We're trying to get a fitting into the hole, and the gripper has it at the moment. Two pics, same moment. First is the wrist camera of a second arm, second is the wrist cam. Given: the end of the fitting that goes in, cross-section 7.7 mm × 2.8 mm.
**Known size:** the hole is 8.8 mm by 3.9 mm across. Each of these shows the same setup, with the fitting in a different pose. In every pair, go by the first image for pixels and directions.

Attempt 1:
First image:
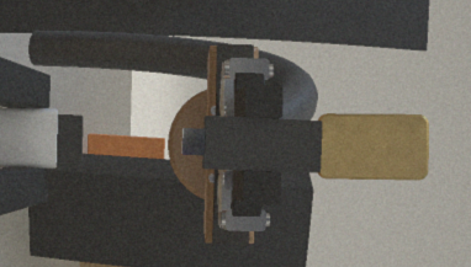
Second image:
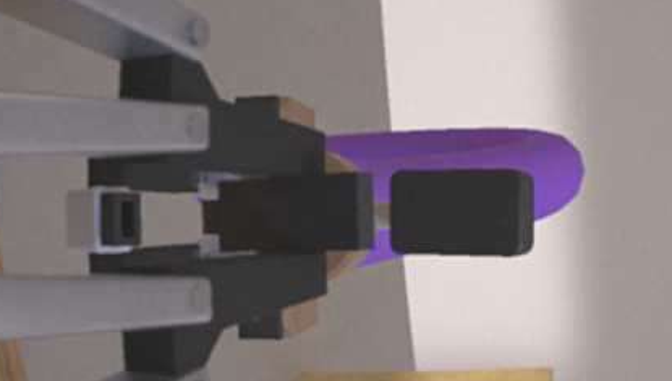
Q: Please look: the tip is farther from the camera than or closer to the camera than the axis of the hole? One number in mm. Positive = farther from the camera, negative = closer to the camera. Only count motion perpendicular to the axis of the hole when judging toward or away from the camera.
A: -2.8
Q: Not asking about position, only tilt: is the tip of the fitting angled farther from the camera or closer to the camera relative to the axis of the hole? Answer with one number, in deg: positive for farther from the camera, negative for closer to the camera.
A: 13
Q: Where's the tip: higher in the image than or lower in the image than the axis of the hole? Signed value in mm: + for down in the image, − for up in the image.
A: 0.0
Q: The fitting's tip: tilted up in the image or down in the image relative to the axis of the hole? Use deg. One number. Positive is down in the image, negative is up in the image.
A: -1
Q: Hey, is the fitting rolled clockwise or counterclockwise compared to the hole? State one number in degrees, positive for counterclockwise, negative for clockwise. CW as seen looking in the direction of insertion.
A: 0
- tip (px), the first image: (182, 141)
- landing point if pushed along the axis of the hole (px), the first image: (82, 138)
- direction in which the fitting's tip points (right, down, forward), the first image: [-1.00, -0.04, -0.04]
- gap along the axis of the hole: 29.0 mm

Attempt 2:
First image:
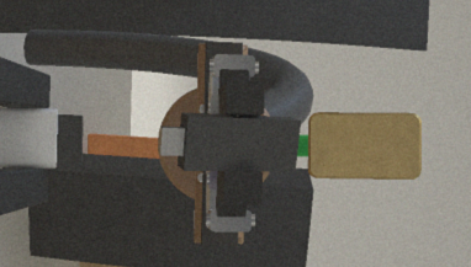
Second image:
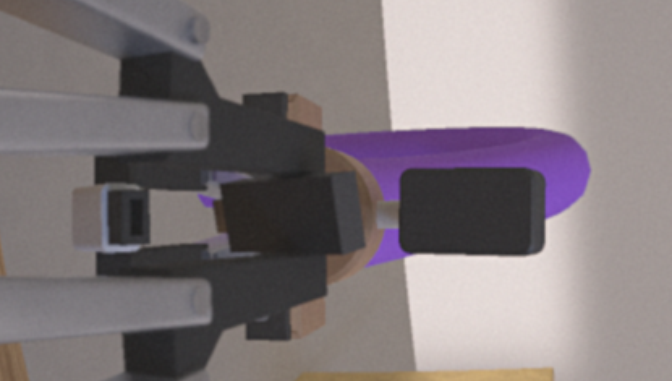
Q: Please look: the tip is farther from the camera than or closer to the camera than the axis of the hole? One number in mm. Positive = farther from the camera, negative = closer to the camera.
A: -9.4
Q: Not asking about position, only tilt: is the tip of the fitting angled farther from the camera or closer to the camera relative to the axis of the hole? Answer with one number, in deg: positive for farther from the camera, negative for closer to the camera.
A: 0
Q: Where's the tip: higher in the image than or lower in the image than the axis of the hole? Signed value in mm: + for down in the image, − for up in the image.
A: -0.1
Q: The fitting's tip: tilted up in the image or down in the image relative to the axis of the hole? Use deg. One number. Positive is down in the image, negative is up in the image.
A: 0
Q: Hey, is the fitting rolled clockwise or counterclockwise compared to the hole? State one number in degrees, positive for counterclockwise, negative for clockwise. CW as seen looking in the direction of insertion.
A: 11
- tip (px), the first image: (160, 140)
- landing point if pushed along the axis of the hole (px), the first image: (85, 139)
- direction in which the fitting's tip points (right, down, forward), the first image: [-0.96, -0.02, -0.27]
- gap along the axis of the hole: 20.7 mm
